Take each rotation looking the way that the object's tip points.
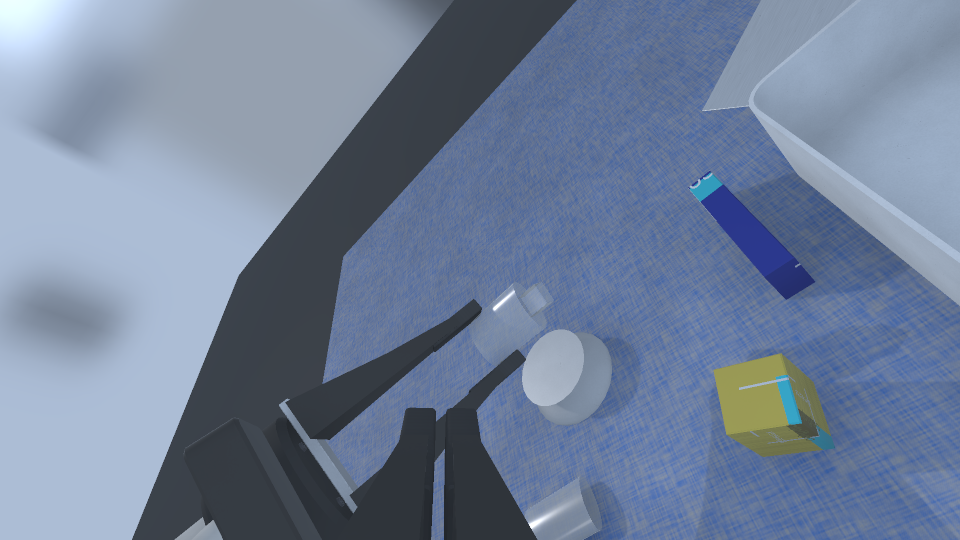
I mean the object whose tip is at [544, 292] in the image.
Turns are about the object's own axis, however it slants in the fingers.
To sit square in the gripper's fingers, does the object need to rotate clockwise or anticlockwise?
Clockwise
